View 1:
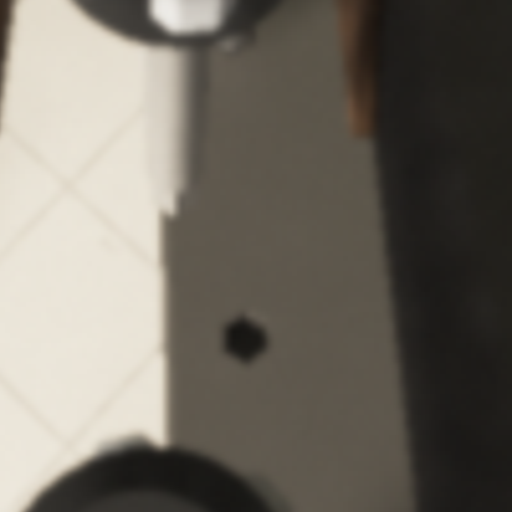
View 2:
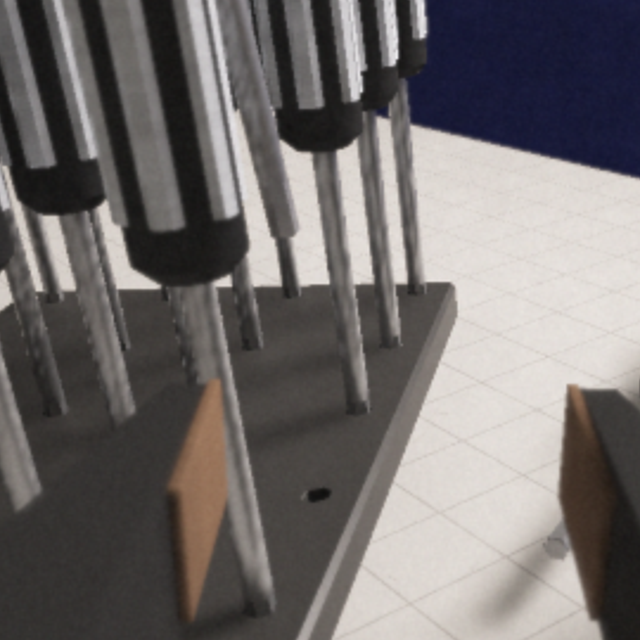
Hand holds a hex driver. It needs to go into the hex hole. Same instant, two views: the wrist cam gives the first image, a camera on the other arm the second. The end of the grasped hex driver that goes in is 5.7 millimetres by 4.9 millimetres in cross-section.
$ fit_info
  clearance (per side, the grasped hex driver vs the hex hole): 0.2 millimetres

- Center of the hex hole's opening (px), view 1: [246, 337]
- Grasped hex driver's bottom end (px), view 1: [175, 189]
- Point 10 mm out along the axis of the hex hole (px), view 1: [241, 322]
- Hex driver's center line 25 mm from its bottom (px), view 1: [175, 120]
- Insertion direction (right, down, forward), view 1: [0.02, 0.41, 0.91]
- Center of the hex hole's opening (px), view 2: [317, 494]
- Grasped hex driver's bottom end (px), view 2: [286, 235]
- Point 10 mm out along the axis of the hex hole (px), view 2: [310, 453]
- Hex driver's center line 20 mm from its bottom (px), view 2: [259, 126]
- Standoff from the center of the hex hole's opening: 58 mm
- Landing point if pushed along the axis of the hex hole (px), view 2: [328, 505]
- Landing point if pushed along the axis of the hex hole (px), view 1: [215, 303]

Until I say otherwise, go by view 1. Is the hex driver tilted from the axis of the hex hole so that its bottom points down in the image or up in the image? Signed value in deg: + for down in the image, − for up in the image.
+0.3

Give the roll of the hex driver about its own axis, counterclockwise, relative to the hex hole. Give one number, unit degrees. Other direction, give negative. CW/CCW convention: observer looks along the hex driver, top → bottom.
-2.3

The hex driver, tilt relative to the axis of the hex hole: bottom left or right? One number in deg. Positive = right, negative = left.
-5.1

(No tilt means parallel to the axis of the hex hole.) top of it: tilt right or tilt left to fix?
left

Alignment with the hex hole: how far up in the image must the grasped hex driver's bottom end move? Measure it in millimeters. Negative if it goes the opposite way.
-4

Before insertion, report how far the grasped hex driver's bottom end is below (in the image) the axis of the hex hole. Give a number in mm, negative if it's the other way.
-4

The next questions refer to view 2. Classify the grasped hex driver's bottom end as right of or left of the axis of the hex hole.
Right

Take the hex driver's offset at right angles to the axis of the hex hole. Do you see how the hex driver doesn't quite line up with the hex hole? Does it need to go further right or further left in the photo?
It needs to go further left.
